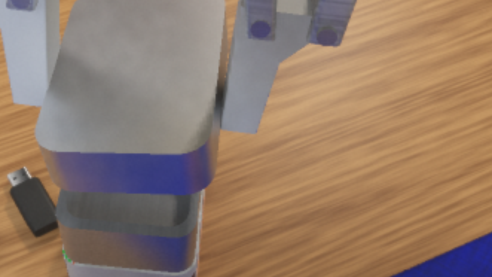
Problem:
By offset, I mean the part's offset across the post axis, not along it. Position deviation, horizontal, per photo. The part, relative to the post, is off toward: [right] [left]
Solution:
Right
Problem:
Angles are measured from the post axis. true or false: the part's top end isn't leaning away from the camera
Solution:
false
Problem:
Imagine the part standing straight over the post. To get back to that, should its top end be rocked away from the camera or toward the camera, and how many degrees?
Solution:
Toward the camera, 4 degrees.
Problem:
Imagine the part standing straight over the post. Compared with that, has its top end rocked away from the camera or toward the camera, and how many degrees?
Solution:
Away from the camera, 4 degrees.
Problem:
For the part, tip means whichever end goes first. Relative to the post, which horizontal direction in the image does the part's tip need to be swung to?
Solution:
Left
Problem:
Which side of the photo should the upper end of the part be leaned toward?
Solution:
The right.
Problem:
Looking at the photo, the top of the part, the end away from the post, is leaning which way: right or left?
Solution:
left
